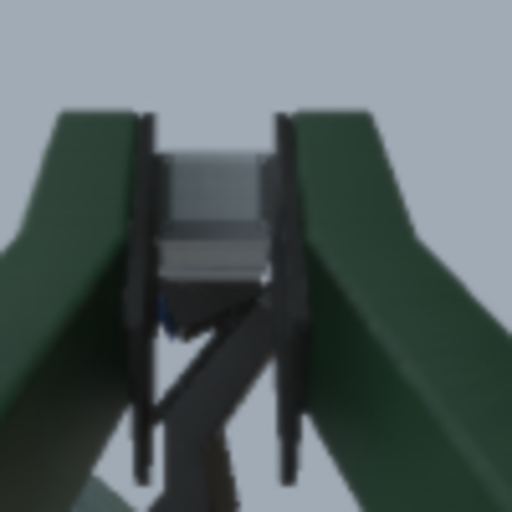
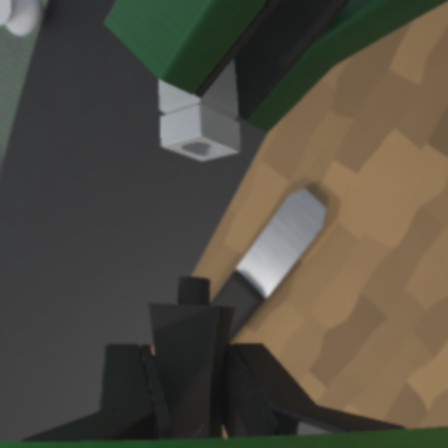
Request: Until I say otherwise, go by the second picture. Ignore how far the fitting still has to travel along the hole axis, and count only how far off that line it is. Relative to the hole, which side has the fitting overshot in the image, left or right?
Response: Left
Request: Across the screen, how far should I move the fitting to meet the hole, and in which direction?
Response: 2.0 mm to the right
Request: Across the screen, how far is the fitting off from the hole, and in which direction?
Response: 2.0 mm to the left
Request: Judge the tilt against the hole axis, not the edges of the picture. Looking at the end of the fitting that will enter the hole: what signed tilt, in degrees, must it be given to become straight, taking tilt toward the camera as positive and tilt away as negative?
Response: -2°
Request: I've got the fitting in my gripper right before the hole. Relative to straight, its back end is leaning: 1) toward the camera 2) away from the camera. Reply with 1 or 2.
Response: 2
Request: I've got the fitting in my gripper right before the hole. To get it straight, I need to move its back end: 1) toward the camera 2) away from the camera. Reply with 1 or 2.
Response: 1
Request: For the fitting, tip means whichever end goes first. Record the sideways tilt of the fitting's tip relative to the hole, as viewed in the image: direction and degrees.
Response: Right, 3°
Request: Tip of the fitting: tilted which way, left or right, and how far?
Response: 3° to the right
